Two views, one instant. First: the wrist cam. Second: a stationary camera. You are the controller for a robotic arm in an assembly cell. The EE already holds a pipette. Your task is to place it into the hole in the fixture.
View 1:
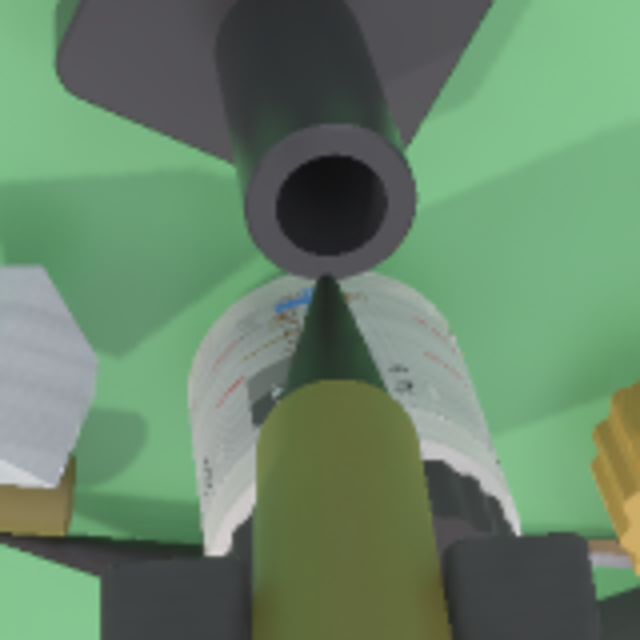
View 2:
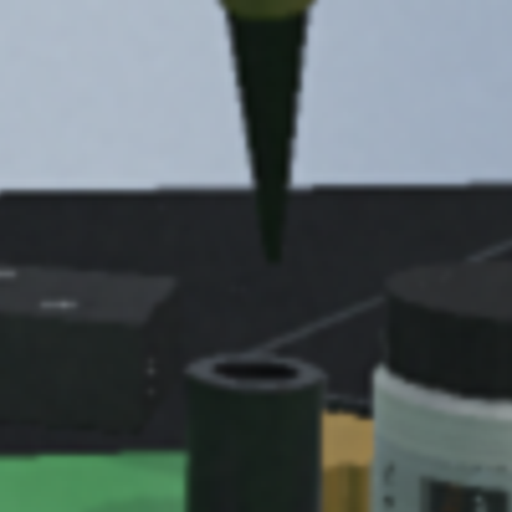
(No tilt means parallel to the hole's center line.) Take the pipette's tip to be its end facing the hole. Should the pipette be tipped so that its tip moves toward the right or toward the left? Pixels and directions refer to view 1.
Its tip should move toward the left.

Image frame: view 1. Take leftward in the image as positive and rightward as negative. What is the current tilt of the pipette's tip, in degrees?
-4°

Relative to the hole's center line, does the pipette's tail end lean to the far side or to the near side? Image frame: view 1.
near side
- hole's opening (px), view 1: (331, 206)
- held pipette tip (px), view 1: (326, 285)
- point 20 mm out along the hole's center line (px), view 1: (358, 304)
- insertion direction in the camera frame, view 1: [-0.16, -0.61, 0.77]
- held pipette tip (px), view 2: (273, 261)
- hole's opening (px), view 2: (256, 371)
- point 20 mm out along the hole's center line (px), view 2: (259, 224)
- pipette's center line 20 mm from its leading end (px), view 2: (269, 120)
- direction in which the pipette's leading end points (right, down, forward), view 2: [0.04, 0.98, 0.21]
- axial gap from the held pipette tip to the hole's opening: 1.54 cm
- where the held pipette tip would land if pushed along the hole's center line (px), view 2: (270, 374)
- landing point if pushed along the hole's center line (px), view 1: (308, 210)
